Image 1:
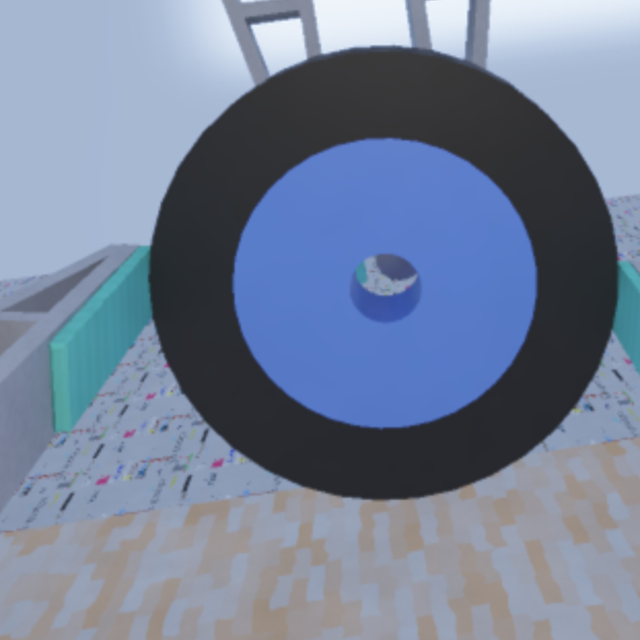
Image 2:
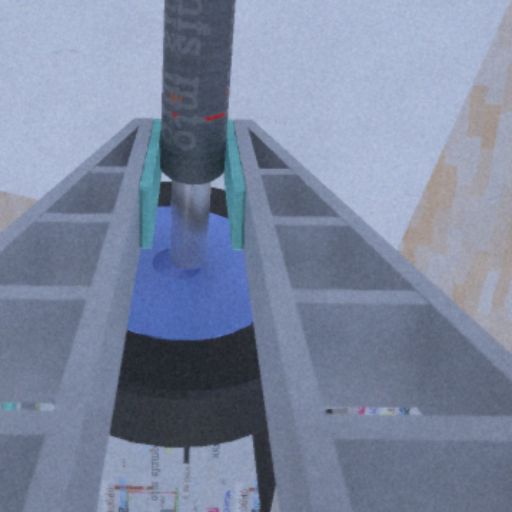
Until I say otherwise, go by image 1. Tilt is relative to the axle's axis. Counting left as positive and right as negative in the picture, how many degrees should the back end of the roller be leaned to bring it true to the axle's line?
-2.8°
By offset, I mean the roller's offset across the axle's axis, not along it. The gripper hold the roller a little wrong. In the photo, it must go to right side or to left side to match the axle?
Right side
